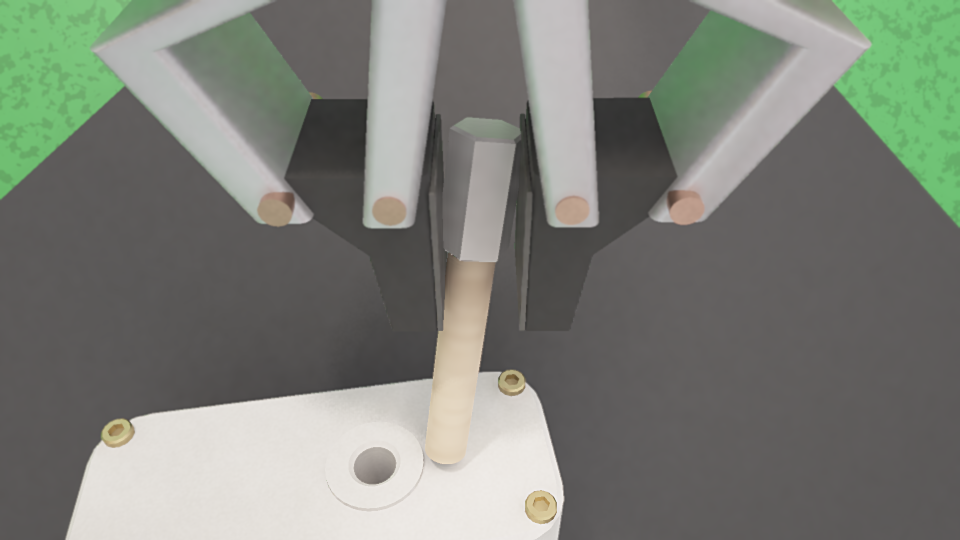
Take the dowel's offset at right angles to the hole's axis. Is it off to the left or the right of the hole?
right
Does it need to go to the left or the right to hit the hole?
left
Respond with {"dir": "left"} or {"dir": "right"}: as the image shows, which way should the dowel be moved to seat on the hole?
{"dir": "left"}
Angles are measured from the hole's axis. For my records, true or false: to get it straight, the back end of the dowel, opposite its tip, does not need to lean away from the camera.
True
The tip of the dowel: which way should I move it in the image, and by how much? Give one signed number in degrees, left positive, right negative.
-10°
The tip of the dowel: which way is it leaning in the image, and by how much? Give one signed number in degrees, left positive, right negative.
10°
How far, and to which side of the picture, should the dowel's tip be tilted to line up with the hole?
10° to the right
